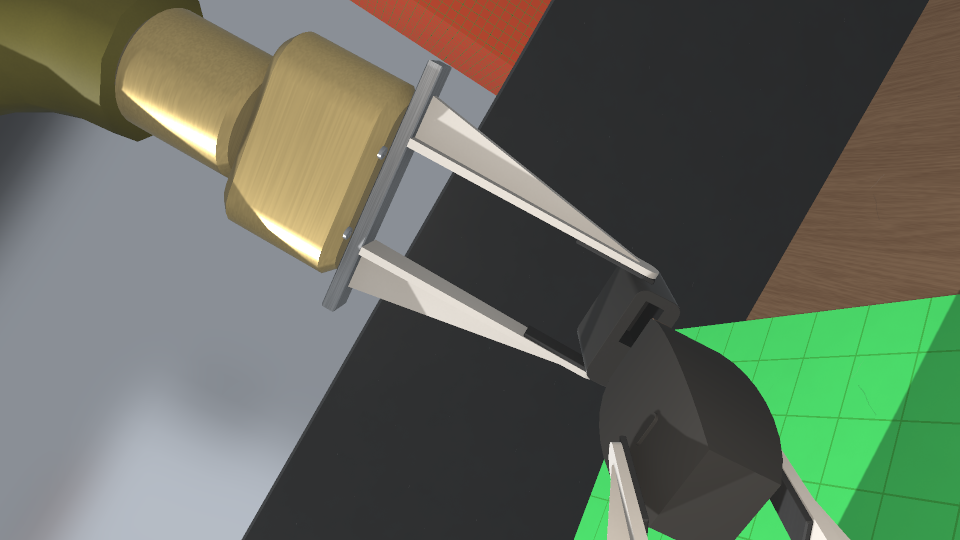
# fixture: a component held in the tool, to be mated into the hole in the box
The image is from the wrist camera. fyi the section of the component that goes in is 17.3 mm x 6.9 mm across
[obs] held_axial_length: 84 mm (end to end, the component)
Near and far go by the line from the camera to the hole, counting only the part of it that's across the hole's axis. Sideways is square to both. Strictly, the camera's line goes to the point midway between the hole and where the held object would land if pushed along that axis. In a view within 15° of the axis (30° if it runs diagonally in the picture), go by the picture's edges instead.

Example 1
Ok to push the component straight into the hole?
Yes. It's lined up and straight, so guide it straight in.

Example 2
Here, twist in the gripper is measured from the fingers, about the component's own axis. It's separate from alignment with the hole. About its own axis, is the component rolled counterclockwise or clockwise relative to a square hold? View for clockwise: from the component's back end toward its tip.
clockwise

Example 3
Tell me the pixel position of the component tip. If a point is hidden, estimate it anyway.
(646, 341)

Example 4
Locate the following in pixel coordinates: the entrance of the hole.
(641, 326)

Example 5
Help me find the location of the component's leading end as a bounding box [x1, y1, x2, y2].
[626, 318, 667, 362]

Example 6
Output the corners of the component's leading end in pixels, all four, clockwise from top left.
(651, 318), (667, 326), (642, 362), (626, 355)

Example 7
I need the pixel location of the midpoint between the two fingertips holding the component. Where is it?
(689, 451)

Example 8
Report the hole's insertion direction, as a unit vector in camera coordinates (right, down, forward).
[0.03, -0.37, 0.93]

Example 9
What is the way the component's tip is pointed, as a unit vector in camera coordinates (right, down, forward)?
[0.04, -0.36, 0.93]

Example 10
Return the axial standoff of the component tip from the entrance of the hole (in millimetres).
11.0 mm

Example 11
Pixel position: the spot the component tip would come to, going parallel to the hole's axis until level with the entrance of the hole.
(641, 326)
